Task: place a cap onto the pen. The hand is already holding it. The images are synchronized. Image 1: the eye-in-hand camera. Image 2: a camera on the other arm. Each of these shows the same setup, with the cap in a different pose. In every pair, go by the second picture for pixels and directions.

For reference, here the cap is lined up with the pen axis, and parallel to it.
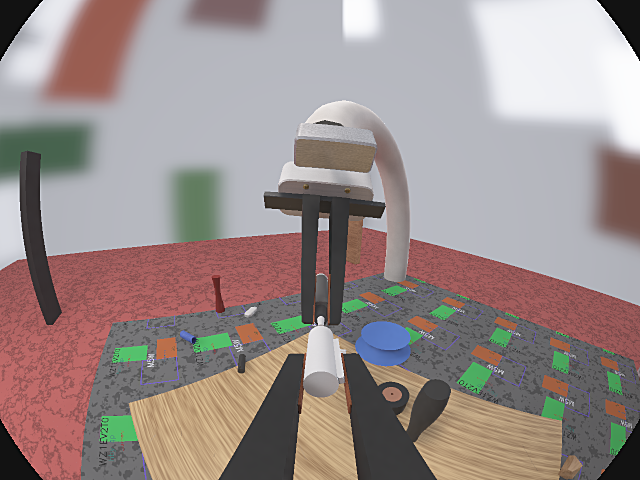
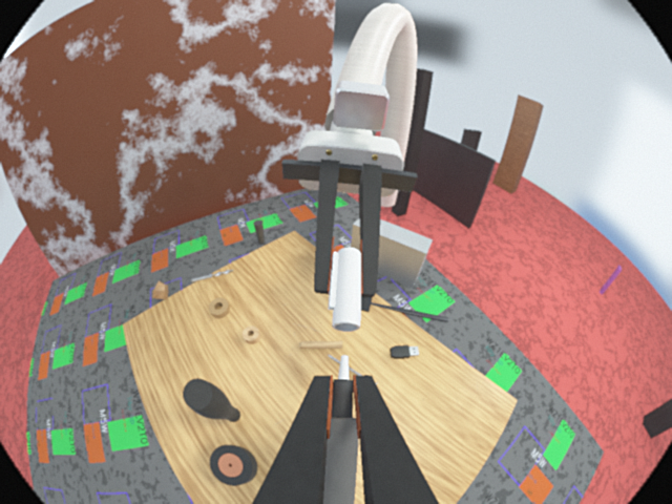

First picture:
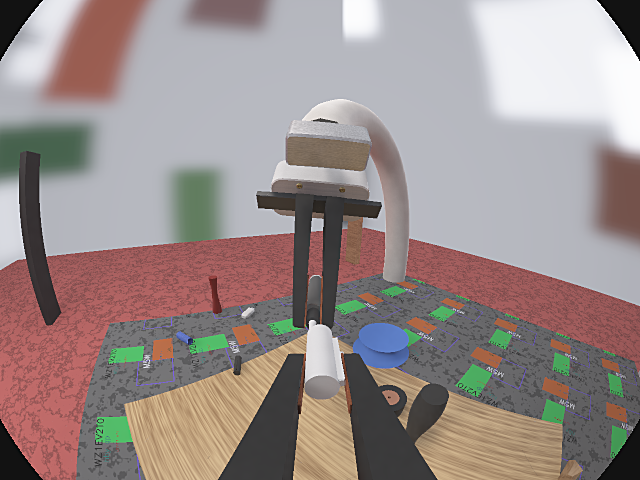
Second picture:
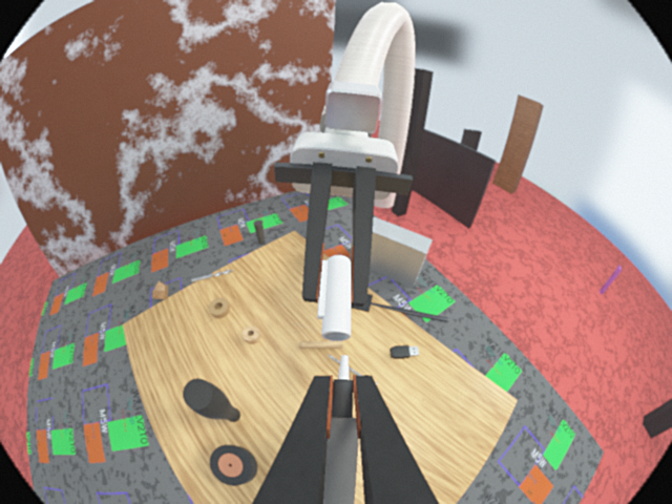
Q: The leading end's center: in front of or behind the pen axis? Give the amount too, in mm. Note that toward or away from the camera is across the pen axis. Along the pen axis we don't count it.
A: in front, 2 mm
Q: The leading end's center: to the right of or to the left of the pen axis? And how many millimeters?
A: left, 4 mm
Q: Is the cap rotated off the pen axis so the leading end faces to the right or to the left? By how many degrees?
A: right, 1.7°

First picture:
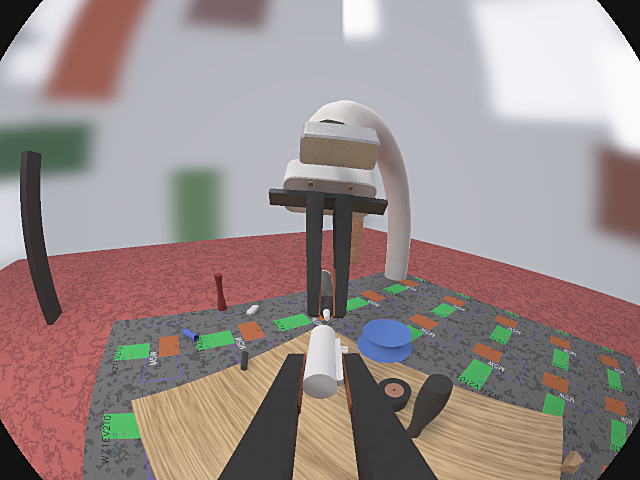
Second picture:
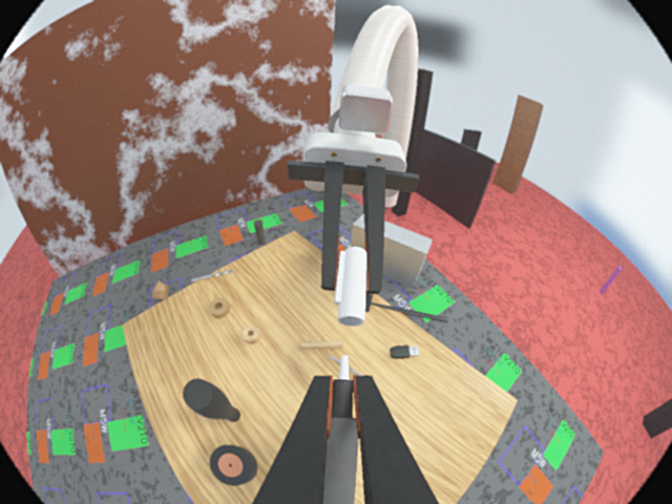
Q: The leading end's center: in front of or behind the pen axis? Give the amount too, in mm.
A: behind, 3 mm
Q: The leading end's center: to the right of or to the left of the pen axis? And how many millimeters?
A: right, 2 mm
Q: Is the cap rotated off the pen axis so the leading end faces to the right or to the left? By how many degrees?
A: left, 1.8°

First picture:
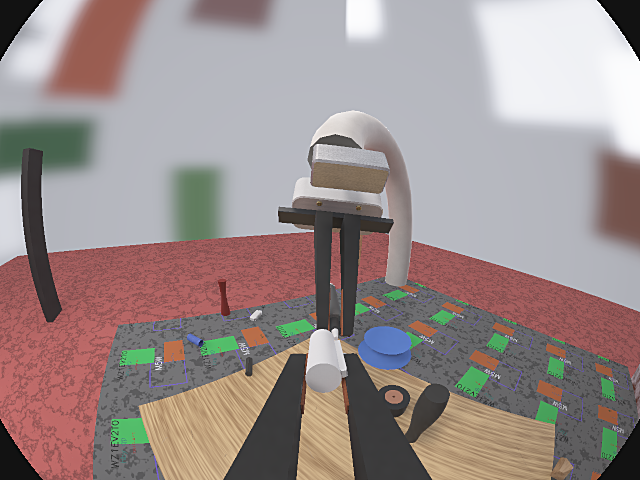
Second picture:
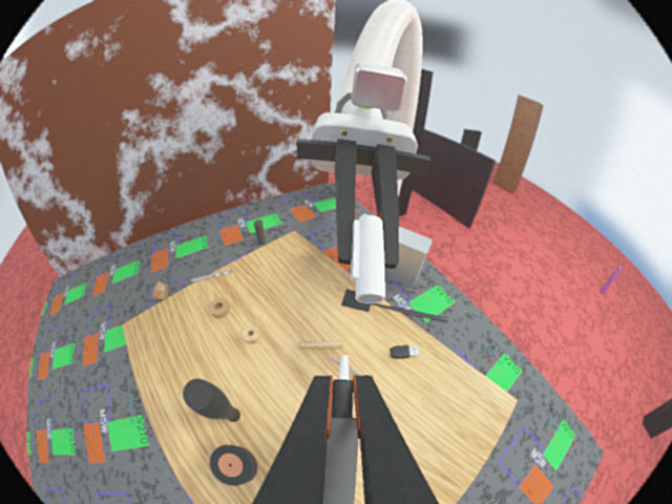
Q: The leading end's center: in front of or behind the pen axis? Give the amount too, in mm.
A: in front, 9 mm
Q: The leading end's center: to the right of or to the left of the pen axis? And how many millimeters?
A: right, 10 mm
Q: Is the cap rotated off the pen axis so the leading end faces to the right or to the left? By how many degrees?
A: left, 0.8°
